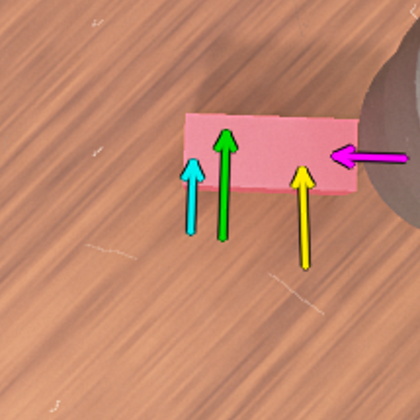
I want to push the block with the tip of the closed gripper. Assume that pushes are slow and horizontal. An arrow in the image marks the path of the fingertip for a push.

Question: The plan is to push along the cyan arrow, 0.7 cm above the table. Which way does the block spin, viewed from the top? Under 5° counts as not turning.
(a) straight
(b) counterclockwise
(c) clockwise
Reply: c
